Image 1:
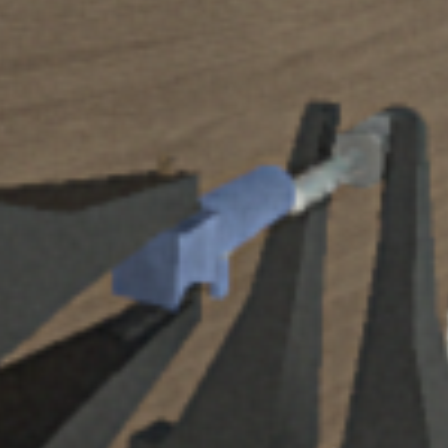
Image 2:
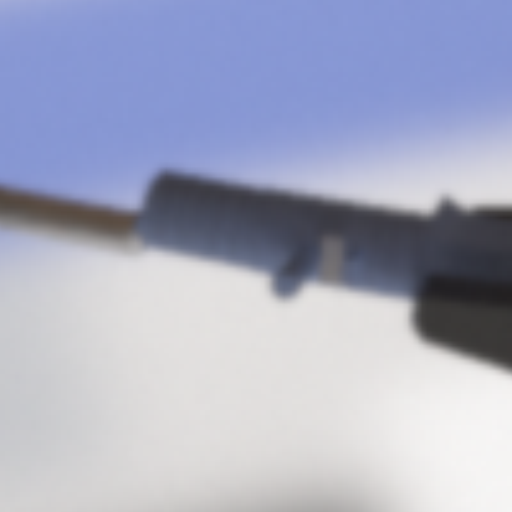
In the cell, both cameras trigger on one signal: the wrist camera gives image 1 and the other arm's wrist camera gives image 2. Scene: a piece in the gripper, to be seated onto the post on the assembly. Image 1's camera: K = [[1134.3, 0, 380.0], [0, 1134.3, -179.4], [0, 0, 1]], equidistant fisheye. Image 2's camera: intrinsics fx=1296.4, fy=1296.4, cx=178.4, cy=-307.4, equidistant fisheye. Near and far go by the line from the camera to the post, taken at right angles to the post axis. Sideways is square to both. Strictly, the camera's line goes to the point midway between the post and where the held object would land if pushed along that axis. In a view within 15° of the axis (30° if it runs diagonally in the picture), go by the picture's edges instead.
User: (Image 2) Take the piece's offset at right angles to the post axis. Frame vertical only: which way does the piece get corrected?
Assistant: Toward the bottom

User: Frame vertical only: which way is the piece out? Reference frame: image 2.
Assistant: Toward the top

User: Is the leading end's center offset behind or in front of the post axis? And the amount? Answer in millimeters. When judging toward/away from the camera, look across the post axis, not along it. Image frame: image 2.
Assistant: Behind, 0.1 mm
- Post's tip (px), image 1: (287, 200)
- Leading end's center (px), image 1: (271, 190)
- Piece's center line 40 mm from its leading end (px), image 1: (157, 257)
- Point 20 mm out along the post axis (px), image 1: (232, 231)
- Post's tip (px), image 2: (147, 235)
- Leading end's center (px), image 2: (155, 208)
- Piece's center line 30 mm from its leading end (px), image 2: (417, 256)
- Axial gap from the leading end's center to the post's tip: 0.3 mm
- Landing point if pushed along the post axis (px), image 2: (153, 208)
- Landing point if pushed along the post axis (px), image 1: (272, 189)

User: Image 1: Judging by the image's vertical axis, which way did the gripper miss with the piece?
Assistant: Up

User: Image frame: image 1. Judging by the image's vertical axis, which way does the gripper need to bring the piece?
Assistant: Down
